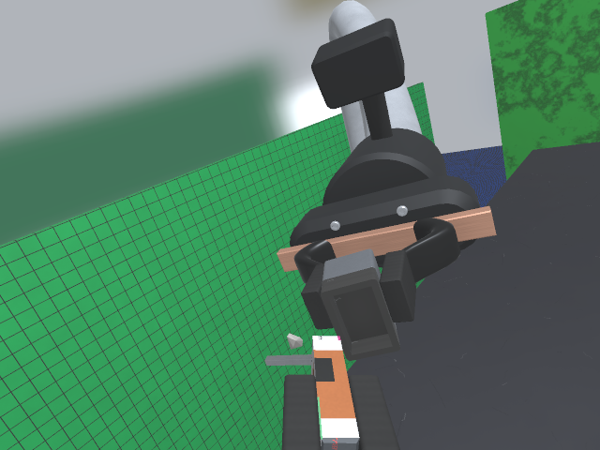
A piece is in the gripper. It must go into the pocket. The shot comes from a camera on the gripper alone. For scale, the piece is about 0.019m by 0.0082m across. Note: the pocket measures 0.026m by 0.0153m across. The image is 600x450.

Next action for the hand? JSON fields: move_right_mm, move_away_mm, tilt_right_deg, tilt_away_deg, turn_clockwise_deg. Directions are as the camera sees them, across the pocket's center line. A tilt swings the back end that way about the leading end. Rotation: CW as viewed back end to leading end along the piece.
{"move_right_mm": 11.9, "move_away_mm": -1.2, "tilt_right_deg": -8, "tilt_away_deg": 2, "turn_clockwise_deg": -22}

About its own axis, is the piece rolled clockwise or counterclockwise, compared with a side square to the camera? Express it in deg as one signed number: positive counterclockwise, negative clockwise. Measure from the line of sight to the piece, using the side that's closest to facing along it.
-8
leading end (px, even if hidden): (324, 360)
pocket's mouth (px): (361, 322)
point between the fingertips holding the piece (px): (329, 401)
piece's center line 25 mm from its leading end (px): (332, 429)
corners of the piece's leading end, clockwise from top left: (314, 336), (337, 336), (334, 382), (312, 382)
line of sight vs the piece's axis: 40°
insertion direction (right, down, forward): [0.12, -0.36, 0.92]
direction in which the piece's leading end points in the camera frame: [-0.01, -0.33, 0.94]
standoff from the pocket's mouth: 18.4 mm
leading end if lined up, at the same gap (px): (363, 359)
